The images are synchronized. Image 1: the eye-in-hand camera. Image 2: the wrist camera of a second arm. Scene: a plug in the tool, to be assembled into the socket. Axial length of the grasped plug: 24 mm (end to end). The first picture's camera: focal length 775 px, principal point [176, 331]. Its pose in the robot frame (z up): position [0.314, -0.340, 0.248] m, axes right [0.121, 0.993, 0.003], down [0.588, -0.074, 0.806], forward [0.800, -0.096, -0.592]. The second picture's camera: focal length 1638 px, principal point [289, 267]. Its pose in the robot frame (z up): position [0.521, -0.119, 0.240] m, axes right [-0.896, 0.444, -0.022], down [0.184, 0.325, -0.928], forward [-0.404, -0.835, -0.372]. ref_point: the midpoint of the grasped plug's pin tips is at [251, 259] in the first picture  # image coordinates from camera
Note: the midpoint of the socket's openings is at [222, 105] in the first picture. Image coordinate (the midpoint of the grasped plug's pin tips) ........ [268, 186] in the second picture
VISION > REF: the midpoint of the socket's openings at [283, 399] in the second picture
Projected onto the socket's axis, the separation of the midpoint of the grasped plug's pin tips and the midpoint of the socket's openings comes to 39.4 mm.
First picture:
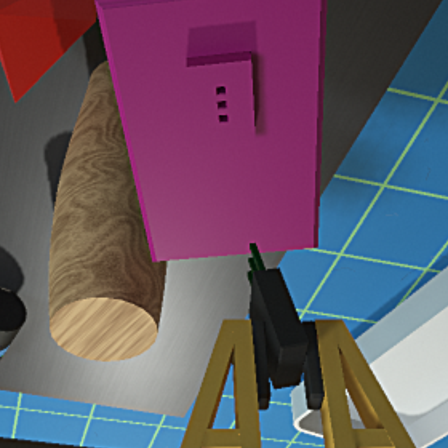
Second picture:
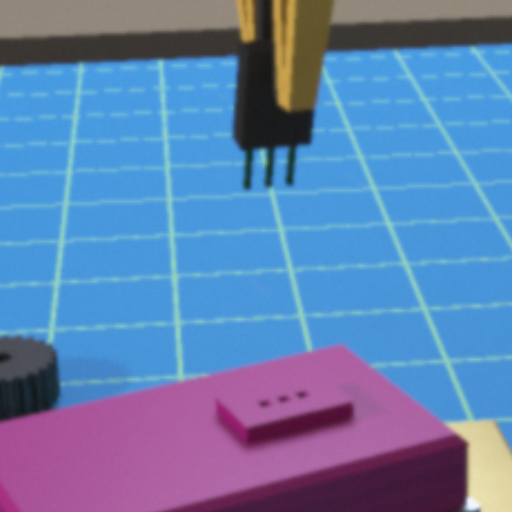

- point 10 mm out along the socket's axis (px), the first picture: [224, 137]
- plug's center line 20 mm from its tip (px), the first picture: [283, 346]
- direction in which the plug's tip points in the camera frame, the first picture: [-0.20, -0.77, 0.61]
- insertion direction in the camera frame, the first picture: [0.00, -0.81, 0.59]
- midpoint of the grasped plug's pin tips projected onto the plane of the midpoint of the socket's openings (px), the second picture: [274, 411]
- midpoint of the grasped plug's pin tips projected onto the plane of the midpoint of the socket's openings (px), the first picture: [239, 116]
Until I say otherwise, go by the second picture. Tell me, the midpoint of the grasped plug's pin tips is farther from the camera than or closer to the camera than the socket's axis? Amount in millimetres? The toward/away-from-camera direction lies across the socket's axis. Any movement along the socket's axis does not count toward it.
closer, 4.5 mm
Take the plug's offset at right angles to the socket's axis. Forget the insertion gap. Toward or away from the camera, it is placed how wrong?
Too much toward the camera
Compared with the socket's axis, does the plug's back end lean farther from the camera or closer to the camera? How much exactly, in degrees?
closer, 10°
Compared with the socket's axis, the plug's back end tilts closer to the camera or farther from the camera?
closer
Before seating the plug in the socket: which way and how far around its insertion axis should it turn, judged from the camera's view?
counterclockwise 7°
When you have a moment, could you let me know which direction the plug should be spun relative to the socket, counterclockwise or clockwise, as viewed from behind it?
Counterclockwise
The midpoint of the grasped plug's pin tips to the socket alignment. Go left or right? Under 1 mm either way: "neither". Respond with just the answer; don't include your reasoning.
right
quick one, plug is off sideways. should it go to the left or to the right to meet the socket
to the right
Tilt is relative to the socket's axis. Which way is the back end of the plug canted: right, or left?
It's canted right.
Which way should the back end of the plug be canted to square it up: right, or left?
It should be canted left.
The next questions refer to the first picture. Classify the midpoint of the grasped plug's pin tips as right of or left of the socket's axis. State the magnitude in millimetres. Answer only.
right, 3.4 mm
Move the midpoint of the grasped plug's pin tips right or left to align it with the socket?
left
